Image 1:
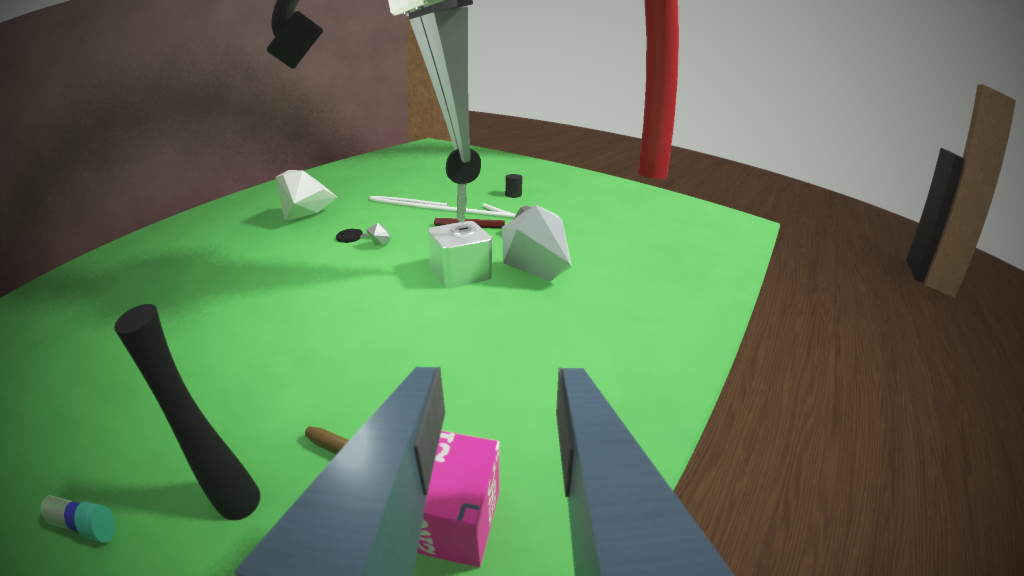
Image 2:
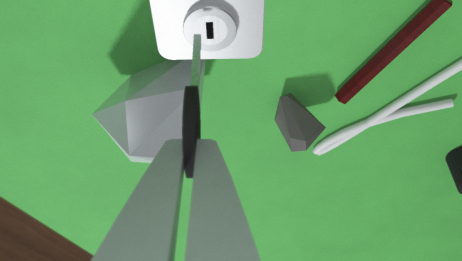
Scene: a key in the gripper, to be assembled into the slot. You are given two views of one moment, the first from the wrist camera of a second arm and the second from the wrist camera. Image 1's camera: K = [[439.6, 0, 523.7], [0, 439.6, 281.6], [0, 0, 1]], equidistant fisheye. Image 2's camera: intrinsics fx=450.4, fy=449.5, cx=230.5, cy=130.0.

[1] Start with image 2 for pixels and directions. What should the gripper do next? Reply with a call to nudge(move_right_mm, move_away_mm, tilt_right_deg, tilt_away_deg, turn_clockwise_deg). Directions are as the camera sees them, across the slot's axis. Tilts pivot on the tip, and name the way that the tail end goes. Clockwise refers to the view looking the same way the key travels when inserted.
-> nudge(4.3, 2.7, -1, -3, -1)
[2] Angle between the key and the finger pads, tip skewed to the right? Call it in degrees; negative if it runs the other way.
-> 0
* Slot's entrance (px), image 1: (463, 228)
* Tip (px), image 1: (461, 221)
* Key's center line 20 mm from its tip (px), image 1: (462, 197)
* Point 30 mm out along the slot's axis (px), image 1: (462, 192)
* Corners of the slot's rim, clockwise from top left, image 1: (458, 229), (467, 227), (468, 228), (459, 230)
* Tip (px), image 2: (197, 36)
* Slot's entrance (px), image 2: (209, 30)
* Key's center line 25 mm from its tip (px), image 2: (195, 86)
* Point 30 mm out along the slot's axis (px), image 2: (207, 84)
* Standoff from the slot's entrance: 8 mm
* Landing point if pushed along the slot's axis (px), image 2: (198, 23)
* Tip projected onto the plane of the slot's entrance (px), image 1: (461, 231)
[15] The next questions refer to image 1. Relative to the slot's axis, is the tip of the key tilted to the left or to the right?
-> Left
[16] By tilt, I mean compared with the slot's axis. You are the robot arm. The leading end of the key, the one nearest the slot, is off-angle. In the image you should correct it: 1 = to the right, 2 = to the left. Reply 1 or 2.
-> 1
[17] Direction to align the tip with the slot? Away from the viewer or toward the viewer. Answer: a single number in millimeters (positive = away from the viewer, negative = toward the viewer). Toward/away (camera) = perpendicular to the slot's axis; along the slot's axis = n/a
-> 5
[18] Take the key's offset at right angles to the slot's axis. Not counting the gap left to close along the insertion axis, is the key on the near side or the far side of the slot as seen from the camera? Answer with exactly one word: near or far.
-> near
